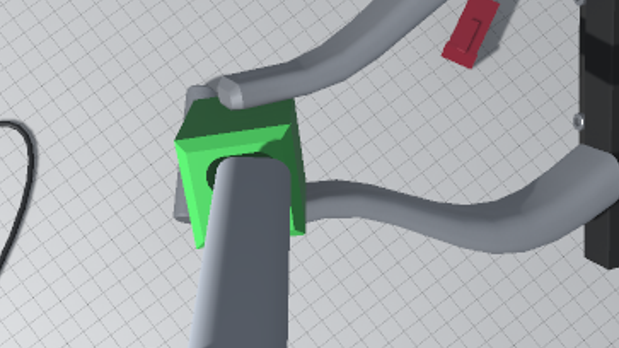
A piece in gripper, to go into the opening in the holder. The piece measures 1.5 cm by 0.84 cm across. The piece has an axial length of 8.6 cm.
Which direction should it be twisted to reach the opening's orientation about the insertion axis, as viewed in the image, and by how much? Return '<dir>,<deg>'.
counterclockwise,11
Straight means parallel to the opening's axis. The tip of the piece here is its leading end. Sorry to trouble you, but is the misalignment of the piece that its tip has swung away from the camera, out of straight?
No
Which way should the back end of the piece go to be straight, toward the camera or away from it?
Toward the camera, by 9°.
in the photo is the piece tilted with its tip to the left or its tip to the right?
left
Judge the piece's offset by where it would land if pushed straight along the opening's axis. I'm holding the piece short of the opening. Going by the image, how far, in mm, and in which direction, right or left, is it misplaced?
2.3 mm, right
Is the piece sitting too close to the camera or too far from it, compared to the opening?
Too close
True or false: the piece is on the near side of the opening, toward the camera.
True
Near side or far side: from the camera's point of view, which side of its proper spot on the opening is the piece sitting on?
Near side
